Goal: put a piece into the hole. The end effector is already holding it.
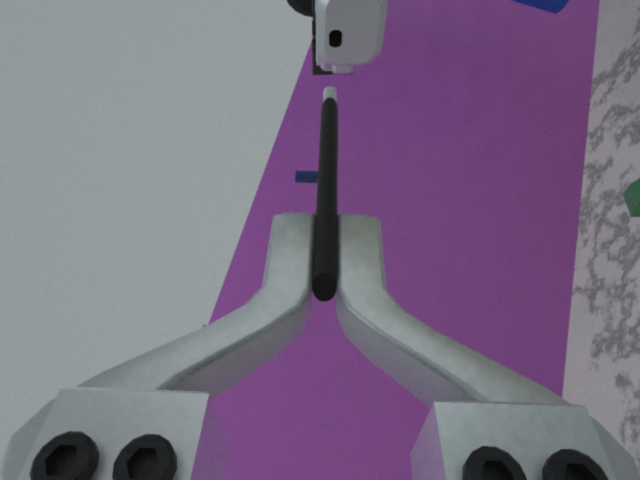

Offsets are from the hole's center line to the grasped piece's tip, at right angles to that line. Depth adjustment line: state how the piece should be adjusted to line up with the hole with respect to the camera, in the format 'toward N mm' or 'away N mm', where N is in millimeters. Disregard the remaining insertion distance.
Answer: away 2.0 mm
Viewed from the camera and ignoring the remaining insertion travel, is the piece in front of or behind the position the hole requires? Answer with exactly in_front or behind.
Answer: in_front
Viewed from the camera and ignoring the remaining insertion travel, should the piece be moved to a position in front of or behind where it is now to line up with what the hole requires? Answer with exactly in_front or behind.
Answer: behind
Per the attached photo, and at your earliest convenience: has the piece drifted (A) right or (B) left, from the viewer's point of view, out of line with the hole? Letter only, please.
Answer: B
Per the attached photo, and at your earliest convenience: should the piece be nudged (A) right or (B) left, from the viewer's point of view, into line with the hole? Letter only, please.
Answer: A
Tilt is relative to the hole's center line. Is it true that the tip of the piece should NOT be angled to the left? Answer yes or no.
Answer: no
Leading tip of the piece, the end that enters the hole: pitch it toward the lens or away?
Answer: Toward the lens
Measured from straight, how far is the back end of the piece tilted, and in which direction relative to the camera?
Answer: 10°, toward the camera
